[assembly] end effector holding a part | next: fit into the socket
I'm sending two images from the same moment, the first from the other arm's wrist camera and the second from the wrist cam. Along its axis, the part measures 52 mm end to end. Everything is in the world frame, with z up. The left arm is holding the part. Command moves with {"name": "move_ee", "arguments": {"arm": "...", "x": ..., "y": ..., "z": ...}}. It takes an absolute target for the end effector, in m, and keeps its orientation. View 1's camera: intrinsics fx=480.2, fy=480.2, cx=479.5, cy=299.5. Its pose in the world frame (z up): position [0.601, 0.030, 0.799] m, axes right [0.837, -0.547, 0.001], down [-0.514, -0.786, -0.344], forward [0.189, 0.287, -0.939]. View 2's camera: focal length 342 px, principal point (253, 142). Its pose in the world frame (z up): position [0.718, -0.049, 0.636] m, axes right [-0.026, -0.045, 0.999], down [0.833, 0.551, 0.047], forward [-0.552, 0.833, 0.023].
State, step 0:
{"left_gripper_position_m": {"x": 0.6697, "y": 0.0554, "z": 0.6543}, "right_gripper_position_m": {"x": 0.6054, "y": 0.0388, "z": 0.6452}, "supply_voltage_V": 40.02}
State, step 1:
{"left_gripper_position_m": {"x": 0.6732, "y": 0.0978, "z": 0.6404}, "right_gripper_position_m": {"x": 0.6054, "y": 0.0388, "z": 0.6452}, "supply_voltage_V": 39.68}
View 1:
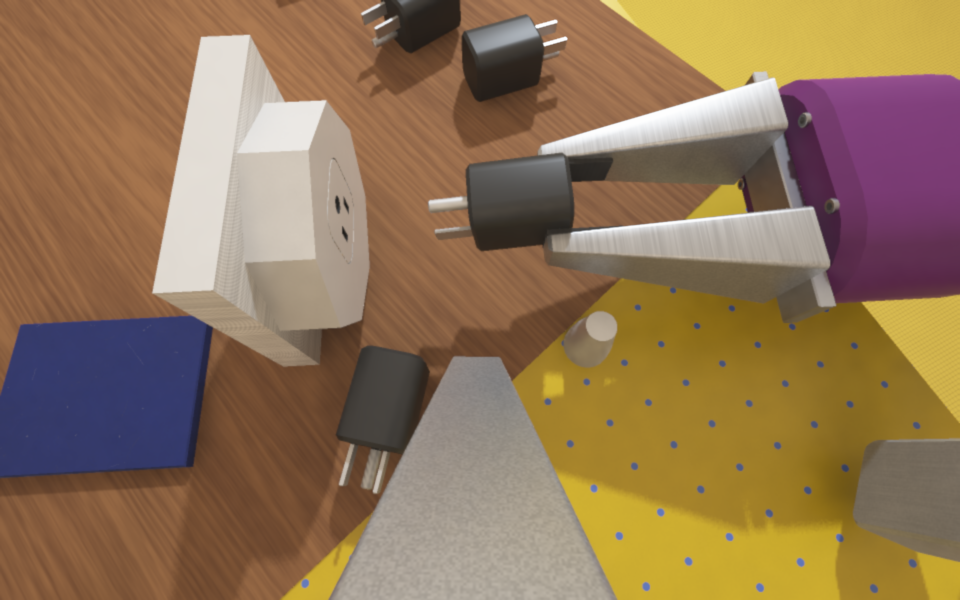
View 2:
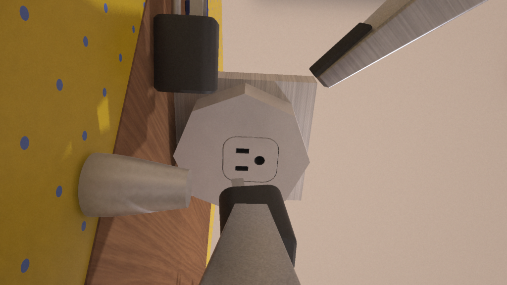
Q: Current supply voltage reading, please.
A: 39.68 V

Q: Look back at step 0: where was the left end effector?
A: {"x": 0.6697, "y": 0.0554, "z": 0.6543}
